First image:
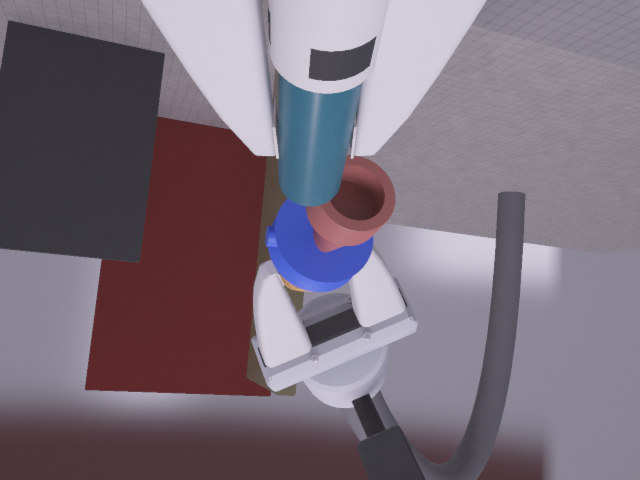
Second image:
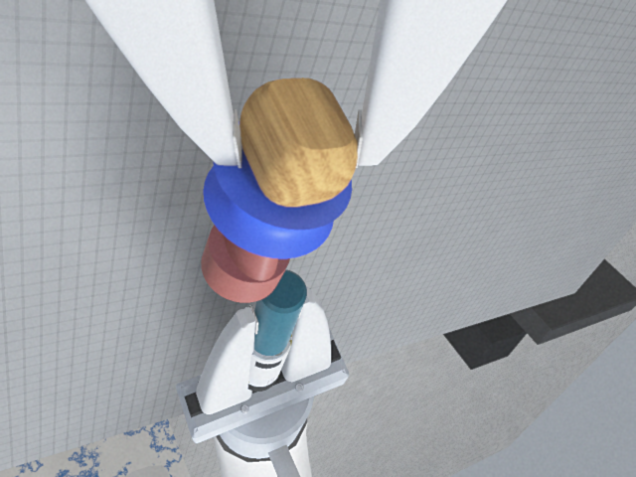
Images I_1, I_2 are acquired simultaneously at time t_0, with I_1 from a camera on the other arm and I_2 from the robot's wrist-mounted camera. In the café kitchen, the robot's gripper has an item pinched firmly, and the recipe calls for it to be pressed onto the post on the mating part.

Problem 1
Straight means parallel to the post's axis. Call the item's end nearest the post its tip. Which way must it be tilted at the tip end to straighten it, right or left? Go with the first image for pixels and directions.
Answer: left
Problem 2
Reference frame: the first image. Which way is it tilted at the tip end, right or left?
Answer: right
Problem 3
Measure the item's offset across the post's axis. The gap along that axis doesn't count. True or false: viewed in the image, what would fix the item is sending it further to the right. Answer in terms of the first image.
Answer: False
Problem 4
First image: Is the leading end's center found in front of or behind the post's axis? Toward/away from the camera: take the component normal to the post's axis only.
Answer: Behind
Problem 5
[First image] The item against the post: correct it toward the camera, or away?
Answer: toward the camera
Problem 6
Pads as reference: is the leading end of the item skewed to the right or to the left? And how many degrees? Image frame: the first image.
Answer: Right, 18 degrees
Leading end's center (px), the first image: (356, 192)
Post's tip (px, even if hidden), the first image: (309, 180)
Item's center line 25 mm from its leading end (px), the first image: (335, 220)
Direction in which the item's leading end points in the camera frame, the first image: [0.26, -0.33, -0.91]
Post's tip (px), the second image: (284, 289)
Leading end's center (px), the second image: (240, 267)
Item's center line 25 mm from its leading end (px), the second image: (259, 227)
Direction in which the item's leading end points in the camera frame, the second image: [-0.33, 0.54, 0.77]
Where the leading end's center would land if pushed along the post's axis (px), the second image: (237, 288)
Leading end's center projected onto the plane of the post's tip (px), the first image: (364, 164)
